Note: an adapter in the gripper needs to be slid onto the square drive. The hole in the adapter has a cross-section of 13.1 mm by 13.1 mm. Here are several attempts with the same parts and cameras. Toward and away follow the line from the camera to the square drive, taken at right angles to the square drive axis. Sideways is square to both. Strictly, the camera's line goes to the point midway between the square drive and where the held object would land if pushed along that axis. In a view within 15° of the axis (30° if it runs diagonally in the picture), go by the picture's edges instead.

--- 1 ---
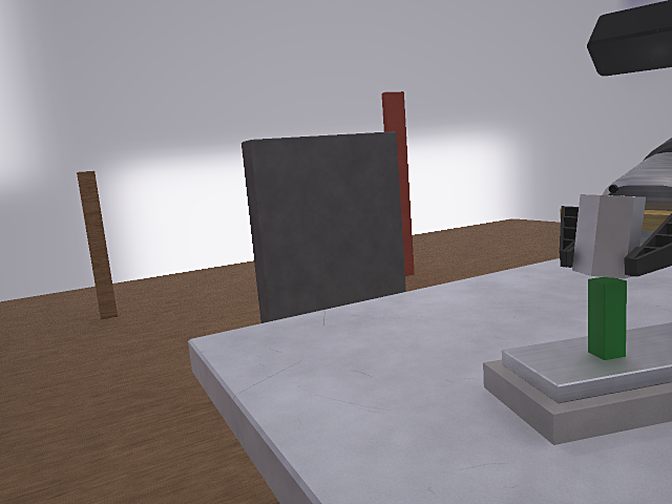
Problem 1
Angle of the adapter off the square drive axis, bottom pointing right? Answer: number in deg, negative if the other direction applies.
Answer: -5
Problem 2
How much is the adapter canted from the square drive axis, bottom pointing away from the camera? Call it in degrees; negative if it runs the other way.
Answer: -5
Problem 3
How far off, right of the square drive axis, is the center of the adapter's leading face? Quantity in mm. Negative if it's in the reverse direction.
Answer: -1.6
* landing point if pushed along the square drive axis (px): (603, 279)
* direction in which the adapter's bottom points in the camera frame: [-0.04, 0.99, 0.14]
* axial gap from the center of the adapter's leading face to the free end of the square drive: 3.2 mm

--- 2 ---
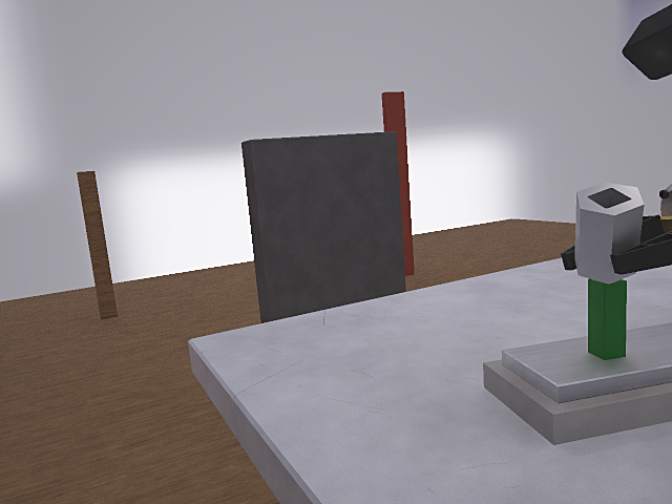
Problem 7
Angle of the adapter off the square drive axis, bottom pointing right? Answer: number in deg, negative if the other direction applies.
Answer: -3
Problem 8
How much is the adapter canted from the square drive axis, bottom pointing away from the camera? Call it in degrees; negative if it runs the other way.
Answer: 26
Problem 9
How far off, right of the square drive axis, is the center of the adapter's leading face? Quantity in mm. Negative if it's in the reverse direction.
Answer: -1.3
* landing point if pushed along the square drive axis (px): (604, 281)
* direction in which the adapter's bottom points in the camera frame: [0.23, 0.80, 0.56]
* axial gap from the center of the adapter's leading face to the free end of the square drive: 8.2 mm

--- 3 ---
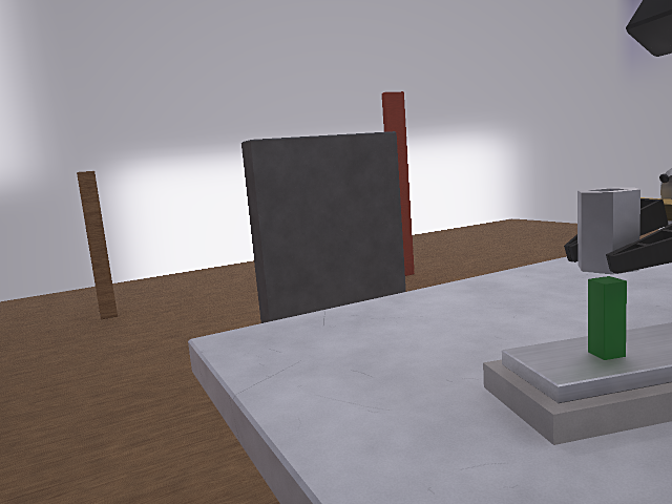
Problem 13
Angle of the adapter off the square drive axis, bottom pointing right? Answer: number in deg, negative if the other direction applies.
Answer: 0
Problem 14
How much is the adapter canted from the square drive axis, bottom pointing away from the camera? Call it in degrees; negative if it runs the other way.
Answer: 0
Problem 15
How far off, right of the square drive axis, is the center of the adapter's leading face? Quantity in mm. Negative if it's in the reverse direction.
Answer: 0.0
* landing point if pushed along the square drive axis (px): (607, 280)
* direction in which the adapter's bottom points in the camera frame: [0.08, 0.98, 0.17]
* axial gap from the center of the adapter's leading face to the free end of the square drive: 6.0 mm

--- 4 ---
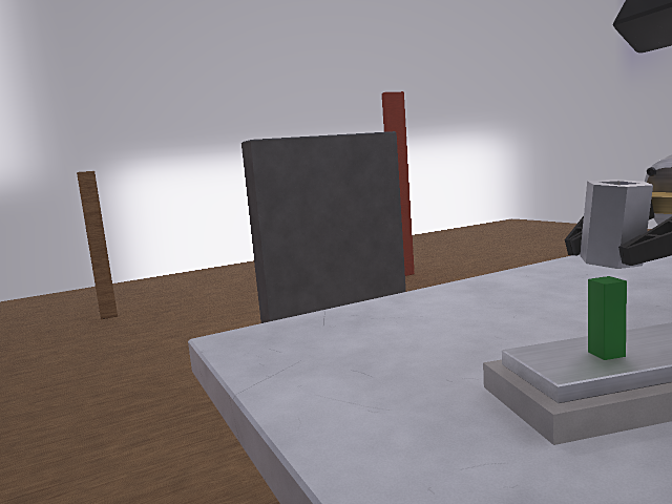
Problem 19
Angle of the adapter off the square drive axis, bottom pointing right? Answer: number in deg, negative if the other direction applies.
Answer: -5
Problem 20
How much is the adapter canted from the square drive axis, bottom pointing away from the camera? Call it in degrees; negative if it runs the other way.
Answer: 3
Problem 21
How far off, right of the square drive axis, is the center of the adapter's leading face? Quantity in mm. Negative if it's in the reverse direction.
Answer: 1.2
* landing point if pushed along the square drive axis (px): (609, 279)
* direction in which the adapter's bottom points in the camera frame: [0.02, 0.97, 0.25]
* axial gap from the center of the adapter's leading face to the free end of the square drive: 9.4 mm

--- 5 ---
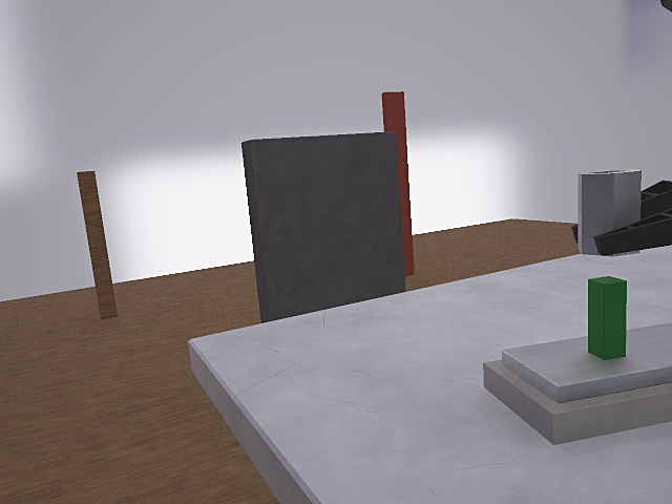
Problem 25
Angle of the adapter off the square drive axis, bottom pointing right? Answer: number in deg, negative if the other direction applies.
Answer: 0
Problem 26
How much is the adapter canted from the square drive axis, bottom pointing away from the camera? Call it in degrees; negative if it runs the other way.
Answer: 0
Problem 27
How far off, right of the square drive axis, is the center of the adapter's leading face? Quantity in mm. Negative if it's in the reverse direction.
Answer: 0.1
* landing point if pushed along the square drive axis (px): (607, 280)
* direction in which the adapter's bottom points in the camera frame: [0.08, 0.98, 0.17]
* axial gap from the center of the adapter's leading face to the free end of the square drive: 14.7 mm

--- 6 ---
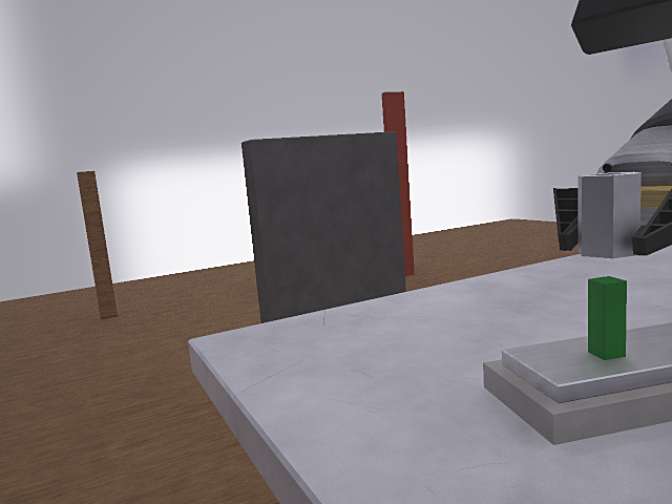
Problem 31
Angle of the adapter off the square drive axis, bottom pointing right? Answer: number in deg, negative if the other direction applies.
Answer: 0
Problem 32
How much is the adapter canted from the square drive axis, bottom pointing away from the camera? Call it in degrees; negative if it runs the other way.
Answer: 0
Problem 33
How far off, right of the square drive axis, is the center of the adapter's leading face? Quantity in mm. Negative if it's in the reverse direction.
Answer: 0.1
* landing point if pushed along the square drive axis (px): (607, 279)
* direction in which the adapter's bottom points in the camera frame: [0.08, 0.98, 0.17]
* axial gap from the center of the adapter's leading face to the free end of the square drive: 13.5 mm

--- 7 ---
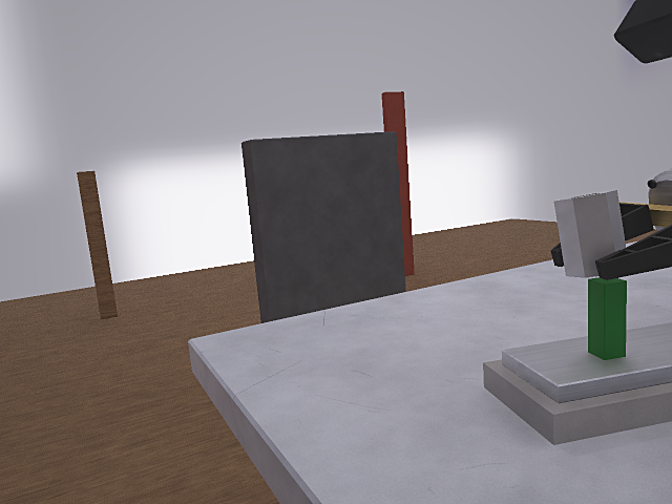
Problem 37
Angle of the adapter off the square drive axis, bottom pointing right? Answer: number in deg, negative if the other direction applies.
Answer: 8
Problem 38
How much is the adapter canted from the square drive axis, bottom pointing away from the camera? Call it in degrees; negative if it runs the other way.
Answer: -3
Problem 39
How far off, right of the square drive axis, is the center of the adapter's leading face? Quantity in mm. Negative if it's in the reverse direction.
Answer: -4.5
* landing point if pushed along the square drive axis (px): (597, 280)
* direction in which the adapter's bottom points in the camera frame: [0.18, 0.98, 0.05]
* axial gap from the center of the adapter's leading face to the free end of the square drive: 4.1 mm

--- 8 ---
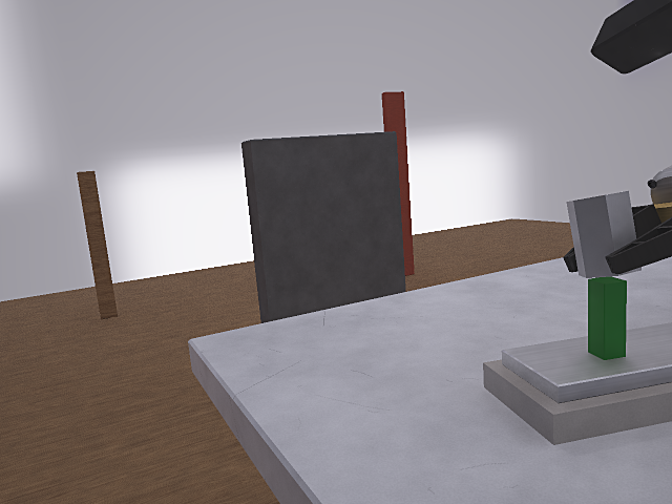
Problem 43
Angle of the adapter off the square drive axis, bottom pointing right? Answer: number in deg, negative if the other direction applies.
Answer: 9
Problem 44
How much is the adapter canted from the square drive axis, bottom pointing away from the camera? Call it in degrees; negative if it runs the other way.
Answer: -5
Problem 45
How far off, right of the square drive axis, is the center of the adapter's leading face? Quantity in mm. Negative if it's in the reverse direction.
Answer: 0.8
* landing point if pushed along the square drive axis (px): (609, 279)
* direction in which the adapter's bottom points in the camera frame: [0.18, 0.98, 0.02]
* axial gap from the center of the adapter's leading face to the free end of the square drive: 3.3 mm
